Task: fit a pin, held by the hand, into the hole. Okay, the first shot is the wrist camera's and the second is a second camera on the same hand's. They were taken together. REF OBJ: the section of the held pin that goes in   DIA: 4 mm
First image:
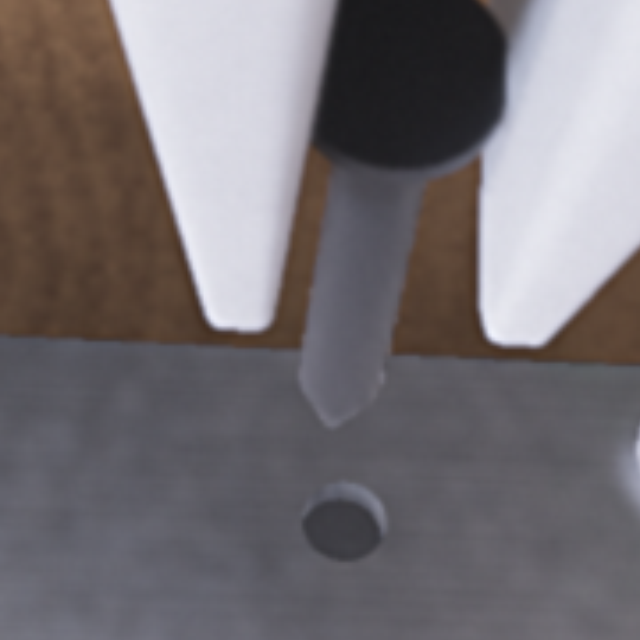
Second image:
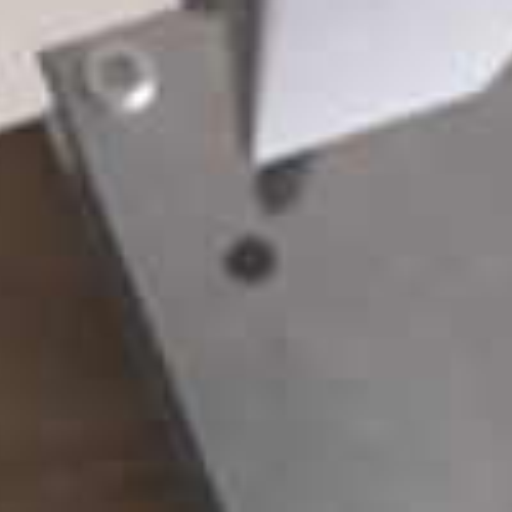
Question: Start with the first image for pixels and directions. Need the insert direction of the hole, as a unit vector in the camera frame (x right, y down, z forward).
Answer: [-0.06, 0.33, 0.94]
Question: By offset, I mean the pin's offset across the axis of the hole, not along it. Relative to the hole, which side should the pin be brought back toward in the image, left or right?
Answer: Right
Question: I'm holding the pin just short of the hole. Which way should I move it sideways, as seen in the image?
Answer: Right.
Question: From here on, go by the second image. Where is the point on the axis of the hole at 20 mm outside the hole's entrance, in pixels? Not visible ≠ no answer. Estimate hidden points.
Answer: (267, 161)
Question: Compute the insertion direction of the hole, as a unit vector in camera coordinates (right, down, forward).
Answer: [-0.06, 0.33, 0.94]
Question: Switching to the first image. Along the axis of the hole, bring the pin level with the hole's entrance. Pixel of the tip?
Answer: (309, 520)
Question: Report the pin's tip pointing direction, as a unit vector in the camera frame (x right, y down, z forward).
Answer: [-0.04, 0.31, 0.95]
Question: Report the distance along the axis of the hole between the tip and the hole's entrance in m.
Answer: 0.0137 m
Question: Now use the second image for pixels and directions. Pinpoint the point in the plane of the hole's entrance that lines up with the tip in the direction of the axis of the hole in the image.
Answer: (258, 278)
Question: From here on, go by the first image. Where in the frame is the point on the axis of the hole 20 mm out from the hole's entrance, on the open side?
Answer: (382, 372)
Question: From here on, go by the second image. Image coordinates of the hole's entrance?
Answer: (250, 258)
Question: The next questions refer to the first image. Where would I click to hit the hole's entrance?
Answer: (344, 521)
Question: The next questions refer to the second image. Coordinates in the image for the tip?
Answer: (271, 216)
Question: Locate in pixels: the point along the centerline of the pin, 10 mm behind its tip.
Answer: (284, 164)
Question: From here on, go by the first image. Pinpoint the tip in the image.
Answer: (331, 422)
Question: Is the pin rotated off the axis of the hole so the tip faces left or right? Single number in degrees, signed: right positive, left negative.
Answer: 0.8
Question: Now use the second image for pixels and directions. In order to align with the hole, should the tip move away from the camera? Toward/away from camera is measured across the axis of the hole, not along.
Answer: yes
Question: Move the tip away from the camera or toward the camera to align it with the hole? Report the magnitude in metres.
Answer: away, 0.0016 m
